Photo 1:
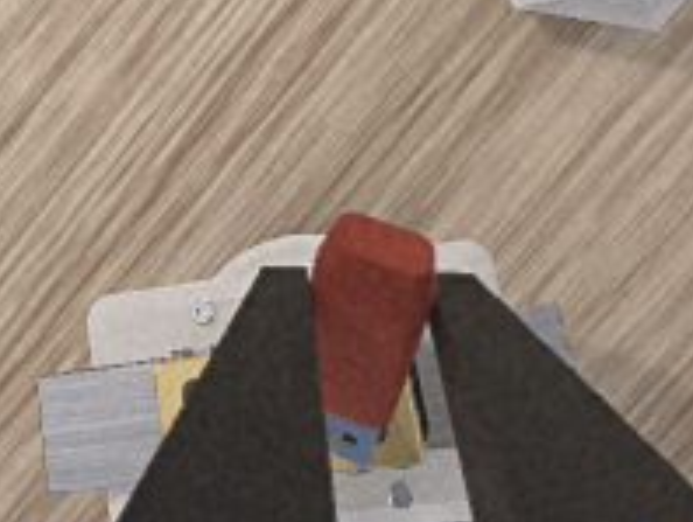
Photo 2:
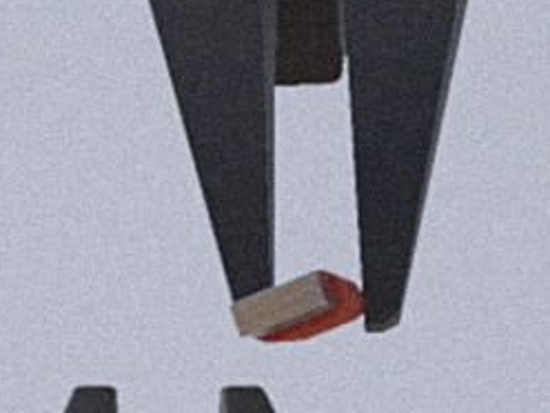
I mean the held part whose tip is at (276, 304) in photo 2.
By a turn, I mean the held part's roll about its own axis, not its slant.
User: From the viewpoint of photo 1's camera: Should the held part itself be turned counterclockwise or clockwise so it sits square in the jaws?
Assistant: Counterclockwise
